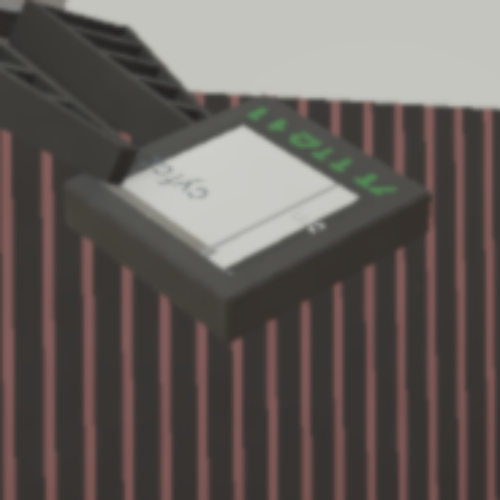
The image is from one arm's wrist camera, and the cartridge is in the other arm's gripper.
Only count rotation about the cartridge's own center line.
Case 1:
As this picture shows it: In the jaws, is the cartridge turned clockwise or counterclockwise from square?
counterclockwise
